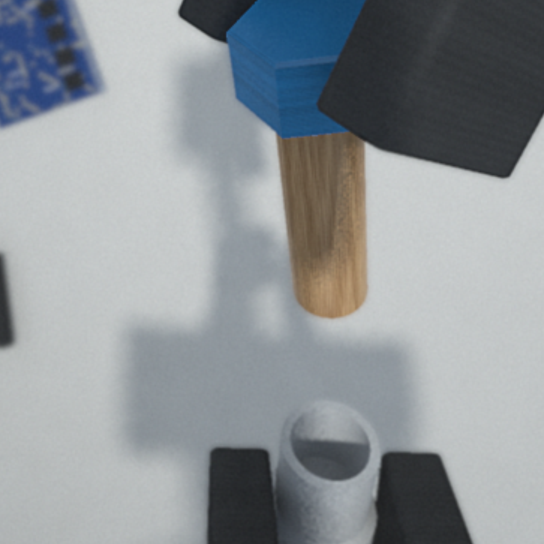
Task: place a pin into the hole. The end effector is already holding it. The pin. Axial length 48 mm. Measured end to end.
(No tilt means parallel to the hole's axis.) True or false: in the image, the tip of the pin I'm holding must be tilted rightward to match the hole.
False

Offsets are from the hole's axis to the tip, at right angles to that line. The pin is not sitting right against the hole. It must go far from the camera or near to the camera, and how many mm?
Near to the camera, by 5.4 mm.

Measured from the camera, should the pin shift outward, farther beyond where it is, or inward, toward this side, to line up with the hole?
Inward

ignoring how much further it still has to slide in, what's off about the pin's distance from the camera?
it's too far

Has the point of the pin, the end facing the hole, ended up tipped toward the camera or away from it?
Away from it

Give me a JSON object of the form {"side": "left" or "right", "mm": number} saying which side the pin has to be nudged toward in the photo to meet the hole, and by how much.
{"side": "right", "mm": 3.6}

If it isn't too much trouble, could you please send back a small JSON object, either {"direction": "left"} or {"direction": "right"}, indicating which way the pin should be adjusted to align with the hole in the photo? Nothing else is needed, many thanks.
{"direction": "right"}

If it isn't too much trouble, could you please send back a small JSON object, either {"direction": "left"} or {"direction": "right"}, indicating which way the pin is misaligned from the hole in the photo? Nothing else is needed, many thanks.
{"direction": "left"}
